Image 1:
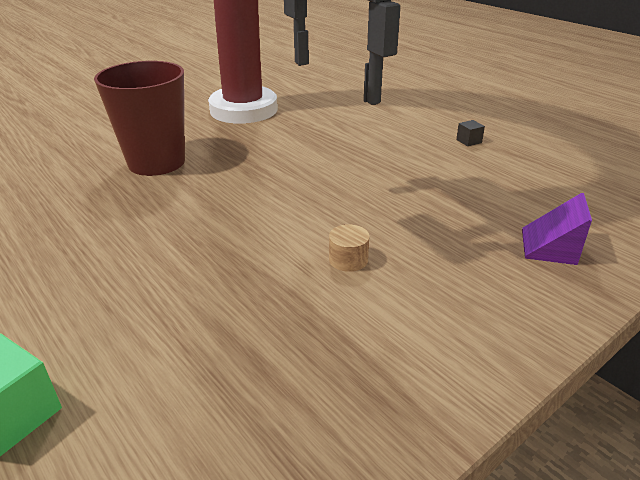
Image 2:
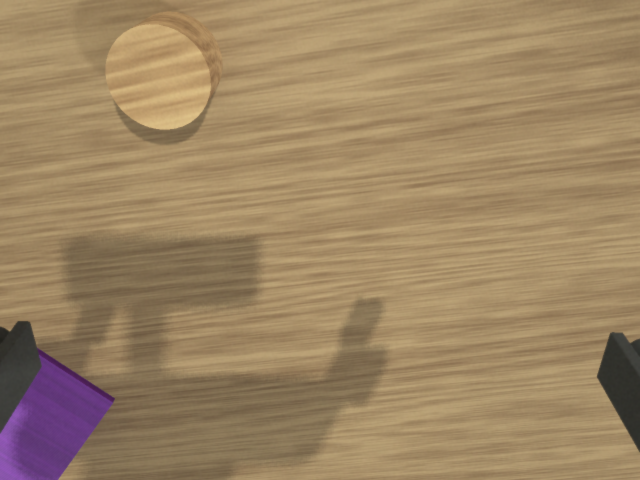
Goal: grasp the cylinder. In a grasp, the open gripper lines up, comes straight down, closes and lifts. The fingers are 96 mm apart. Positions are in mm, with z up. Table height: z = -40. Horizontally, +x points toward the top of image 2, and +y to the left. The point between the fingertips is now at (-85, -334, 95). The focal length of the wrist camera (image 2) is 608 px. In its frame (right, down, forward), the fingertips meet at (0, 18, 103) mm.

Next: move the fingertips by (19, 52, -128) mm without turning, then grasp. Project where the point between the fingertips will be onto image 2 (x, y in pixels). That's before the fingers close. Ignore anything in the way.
(171, 62)

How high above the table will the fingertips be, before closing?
8 mm

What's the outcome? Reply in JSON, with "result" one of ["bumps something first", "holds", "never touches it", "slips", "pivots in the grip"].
{"result": "holds"}

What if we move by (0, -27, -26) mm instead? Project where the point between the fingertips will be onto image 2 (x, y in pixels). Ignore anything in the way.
(451, 270)

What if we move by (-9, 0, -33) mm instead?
(321, 285)

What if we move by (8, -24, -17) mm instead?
(445, 260)

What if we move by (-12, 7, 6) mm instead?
(278, 423)

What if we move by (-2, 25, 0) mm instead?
(176, 358)
